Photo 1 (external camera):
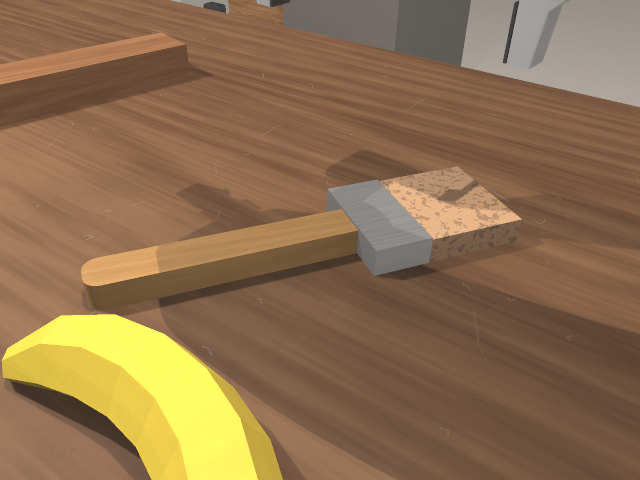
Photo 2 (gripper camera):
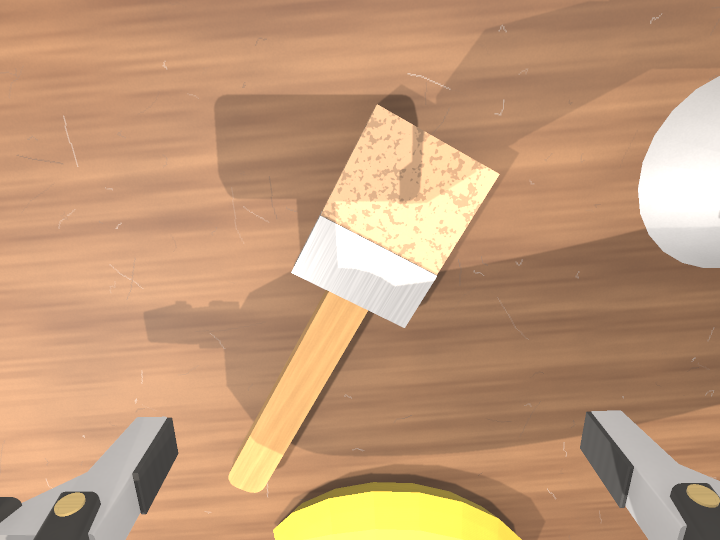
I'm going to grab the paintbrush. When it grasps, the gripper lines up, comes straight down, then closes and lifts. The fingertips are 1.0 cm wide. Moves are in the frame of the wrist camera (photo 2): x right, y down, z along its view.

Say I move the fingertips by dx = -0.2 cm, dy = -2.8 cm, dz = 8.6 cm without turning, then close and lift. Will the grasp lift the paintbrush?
Yes

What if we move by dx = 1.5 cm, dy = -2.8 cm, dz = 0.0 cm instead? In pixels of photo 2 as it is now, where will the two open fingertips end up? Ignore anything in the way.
(241, 313) and (648, 308)

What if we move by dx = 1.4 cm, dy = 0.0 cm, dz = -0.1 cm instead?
(235, 435) and (644, 429)

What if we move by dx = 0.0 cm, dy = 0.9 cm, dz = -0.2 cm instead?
(171, 480) and (587, 474)

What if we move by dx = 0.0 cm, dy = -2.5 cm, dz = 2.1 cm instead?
(205, 320) and (546, 315)

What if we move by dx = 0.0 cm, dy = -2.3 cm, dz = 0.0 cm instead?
(175, 337) and (582, 332)

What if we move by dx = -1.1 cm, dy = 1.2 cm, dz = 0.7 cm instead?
(144, 471) and (526, 466)

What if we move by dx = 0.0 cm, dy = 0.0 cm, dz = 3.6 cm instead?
(222, 393) and (526, 389)
